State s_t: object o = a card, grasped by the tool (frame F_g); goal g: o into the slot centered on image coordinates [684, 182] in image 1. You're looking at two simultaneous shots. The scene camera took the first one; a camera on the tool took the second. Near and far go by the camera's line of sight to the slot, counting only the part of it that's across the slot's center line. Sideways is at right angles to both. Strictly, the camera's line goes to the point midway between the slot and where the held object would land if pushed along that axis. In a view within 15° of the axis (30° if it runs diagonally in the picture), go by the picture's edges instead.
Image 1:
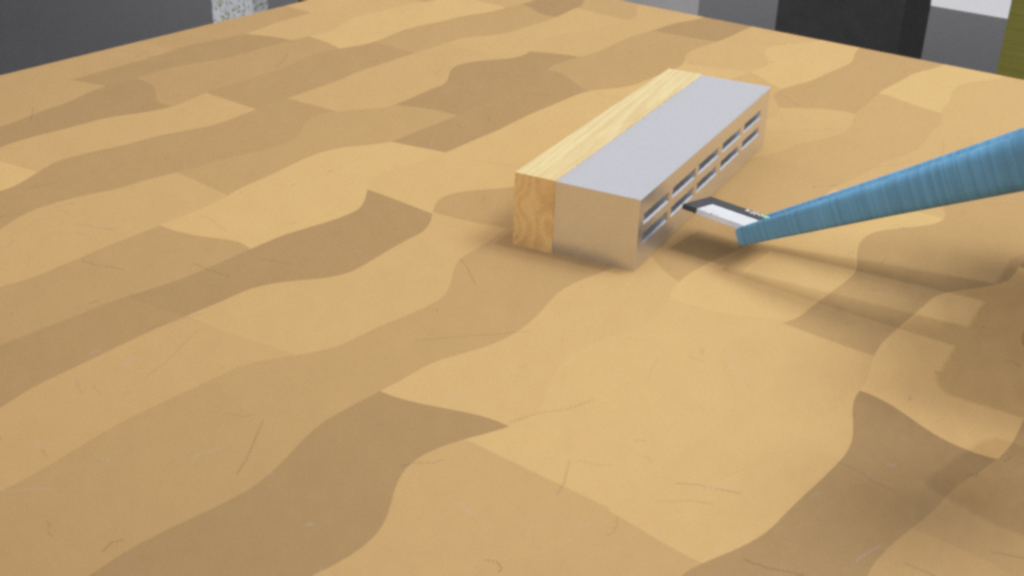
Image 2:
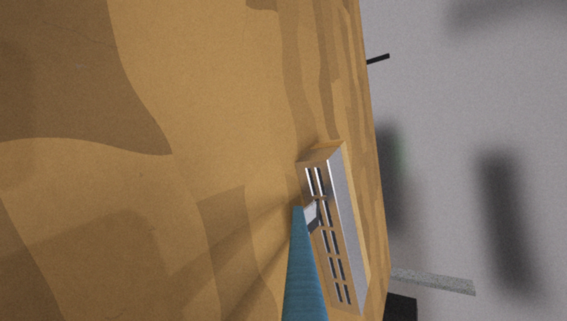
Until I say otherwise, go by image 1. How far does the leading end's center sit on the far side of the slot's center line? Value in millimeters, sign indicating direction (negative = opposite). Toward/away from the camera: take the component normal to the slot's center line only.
-5

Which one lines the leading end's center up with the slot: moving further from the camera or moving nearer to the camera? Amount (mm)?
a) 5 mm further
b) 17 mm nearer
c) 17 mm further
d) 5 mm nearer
a

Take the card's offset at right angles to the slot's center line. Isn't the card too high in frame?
No

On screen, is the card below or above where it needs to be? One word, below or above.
below

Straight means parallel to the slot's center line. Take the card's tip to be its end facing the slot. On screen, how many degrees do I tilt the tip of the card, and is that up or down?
6.5°, down

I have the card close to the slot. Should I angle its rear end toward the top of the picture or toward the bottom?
Top

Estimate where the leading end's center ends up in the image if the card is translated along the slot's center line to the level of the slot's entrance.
(677, 198)

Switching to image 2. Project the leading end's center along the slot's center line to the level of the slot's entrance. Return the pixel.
(321, 206)

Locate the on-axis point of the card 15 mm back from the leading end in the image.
(309, 219)

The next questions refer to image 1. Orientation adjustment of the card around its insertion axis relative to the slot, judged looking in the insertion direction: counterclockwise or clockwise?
counterclockwise

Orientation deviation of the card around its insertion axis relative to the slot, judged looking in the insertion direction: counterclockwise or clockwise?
clockwise

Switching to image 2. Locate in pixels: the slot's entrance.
(328, 214)

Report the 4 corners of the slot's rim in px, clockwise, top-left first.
(323, 201), (326, 201), (332, 226), (329, 226)

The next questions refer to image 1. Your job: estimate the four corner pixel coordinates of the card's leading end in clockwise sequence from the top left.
(682, 203), (710, 196), (709, 201), (681, 208)

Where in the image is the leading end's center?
(696, 202)

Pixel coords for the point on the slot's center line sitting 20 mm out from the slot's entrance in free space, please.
(731, 192)

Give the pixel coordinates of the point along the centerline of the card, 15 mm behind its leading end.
(729, 213)

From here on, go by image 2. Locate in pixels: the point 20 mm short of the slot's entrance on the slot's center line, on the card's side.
(319, 228)

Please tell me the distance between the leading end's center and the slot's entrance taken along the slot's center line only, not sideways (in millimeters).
8 mm

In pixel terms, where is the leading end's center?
(318, 211)

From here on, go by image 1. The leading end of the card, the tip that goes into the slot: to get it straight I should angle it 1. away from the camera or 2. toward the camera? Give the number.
2
